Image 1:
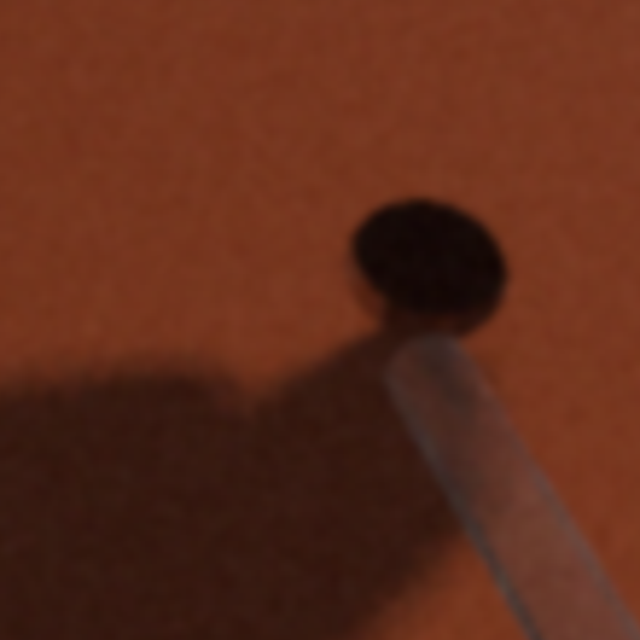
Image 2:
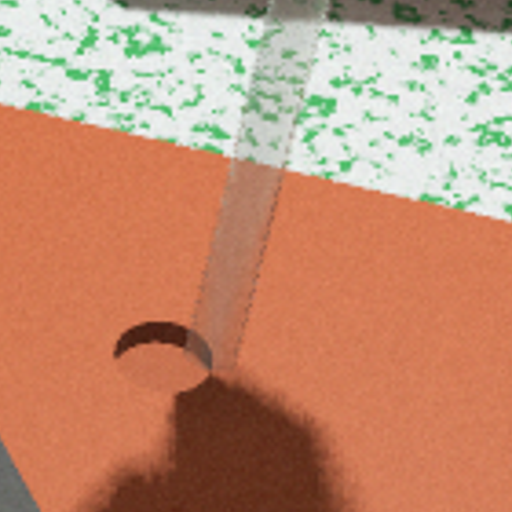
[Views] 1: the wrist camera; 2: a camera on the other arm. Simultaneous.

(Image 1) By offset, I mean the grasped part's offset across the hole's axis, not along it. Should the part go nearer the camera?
Yes
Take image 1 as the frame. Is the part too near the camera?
No
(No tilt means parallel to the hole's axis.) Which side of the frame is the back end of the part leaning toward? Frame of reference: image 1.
Right
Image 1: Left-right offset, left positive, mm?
-2 mm
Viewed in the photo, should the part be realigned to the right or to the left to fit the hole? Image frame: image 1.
Left
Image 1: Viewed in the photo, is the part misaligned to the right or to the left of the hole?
Right
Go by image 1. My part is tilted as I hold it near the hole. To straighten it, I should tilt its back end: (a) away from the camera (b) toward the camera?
a
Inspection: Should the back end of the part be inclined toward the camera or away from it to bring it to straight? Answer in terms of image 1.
The back end should be inclined 12° away from the camera.
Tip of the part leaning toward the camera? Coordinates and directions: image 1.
No
